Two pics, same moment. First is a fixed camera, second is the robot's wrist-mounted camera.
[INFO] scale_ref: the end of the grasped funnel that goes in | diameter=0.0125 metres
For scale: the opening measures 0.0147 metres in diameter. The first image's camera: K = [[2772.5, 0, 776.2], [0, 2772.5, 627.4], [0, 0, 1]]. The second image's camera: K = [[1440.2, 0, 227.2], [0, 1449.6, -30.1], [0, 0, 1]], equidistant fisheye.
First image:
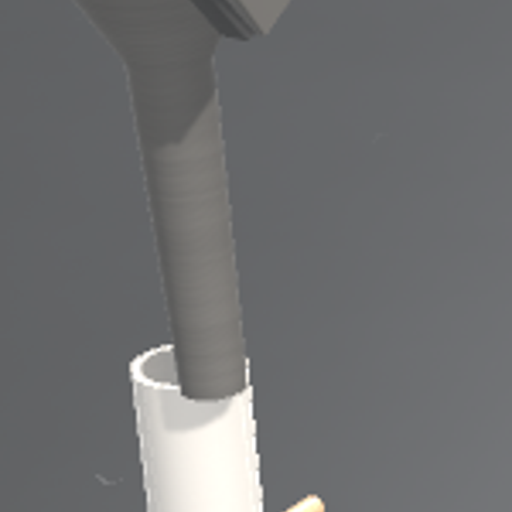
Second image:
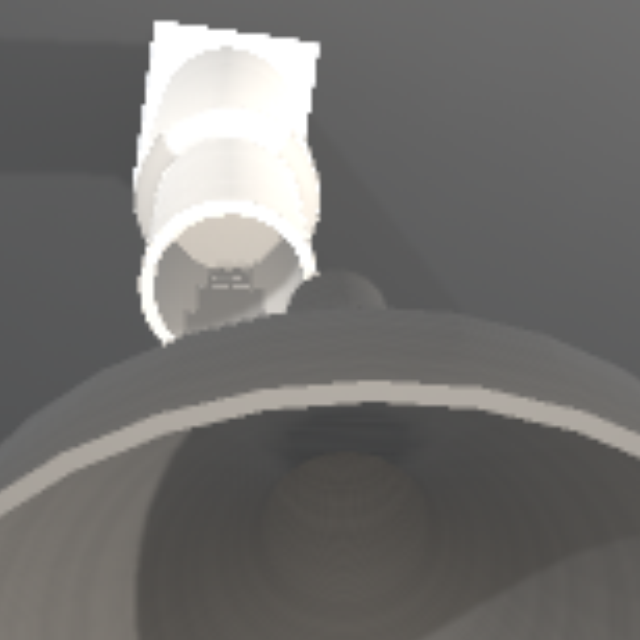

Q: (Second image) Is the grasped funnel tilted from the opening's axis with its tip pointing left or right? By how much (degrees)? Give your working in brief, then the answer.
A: Tip at (336, 319)
50 mm back along its center line: (345, 530)
If it were straight, that would be at (395, 538)
The difference has a component of 48.0 px left
At about 15.53 px/mm, that's 48.0 / 15.53 = 3.1 mm
Its back end leans asin(3.1 / 50) = 4° that way, so its tip points right
Answer: right, 4°

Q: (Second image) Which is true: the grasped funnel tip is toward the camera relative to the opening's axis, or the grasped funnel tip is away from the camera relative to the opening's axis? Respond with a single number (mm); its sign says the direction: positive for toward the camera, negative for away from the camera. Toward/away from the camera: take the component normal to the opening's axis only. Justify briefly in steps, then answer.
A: The second image: tip at (336, 319), opening at (229, 287)
The first image: tip at (214, 388), opening at (189, 365)
Let g be the gap along the axis, d the offset away from the second image's camera, and s the offset to the right in the second image
s ≈ 9.9 mm
In the second image it looks 3.3 mm out along the axis: 0.27 g + 0.96 d - 0.13 s = 3.3
In the first image it looks -3.8 mm out along the axis: 0.92 g - 0.27 d - 0.3 s = -3.8
Solving: g = 0.5 mm, d = 4.6 mm
Answer: -4.6

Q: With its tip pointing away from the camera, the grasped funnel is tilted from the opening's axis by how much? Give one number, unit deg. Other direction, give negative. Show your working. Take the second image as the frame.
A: If it were straight, the grasped funnel would be seen about 17° from end-on
It's seen about 16° from end-on
Its back end leans 17 - 16 = 1° toward the camera, so its tip points away from the camera
Answer: 1

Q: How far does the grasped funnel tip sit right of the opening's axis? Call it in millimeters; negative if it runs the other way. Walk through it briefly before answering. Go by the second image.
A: Tip at (336, 319), opening at (229, 287)
Gap along the axis ≈ 0.5 mm
Pushed straight in, it lands at (336, 317)
Its miss has a component of 101.5 px right
Scale that way ≈ 10.25 px/mm
Offset = 101.5 / 10.25 = 9.9 mm
Answer: 9.9
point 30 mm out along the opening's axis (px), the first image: (168, 177)
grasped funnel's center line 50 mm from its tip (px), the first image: (169, 57)
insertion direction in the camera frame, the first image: [0.00, 0.87, 0.50]
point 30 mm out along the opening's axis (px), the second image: (230, 391)
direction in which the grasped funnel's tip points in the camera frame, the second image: [0.06, -0.04, 1.00]
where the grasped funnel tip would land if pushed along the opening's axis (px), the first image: (214, 391)

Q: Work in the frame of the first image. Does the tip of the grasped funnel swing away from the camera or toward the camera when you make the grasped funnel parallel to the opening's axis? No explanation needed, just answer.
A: away
